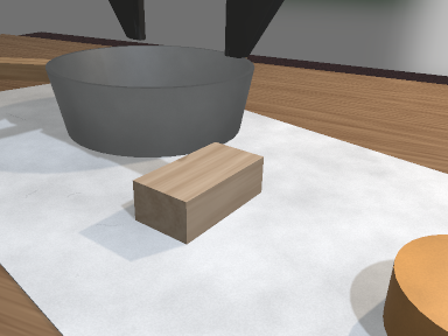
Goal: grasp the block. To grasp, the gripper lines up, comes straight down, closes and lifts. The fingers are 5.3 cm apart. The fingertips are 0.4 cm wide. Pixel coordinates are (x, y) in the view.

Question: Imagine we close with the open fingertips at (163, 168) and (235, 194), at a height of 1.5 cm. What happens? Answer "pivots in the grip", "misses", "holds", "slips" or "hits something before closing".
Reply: holds
